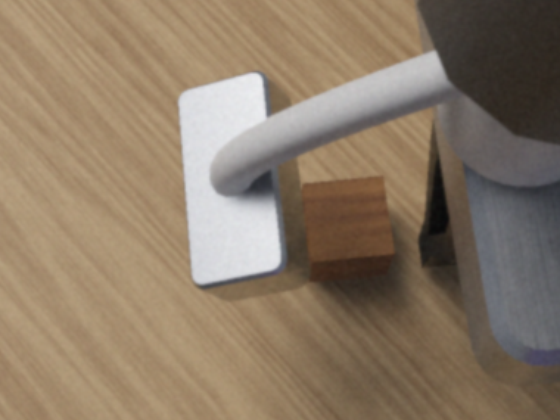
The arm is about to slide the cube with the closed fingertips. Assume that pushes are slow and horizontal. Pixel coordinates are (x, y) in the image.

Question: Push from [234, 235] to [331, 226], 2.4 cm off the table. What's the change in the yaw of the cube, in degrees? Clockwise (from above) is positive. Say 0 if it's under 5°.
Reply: 0
